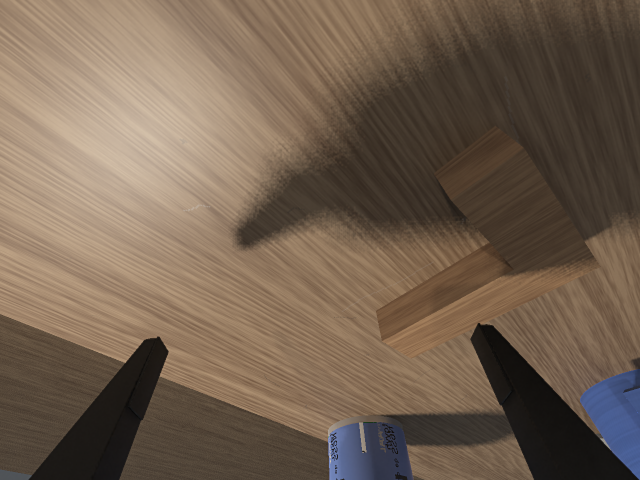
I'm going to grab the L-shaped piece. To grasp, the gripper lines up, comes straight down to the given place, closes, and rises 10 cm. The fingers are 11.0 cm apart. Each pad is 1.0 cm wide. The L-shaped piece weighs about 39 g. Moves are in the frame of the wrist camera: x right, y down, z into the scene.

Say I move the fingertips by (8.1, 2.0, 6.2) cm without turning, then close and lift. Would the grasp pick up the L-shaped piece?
No

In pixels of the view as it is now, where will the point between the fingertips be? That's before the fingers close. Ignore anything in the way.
(466, 339)

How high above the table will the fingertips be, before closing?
0.9 cm

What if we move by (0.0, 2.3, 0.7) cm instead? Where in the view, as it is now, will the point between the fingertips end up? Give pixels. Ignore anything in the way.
(318, 392)

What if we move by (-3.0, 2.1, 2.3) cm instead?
(249, 369)

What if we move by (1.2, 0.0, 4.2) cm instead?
(342, 311)

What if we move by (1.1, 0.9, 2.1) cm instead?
(345, 344)
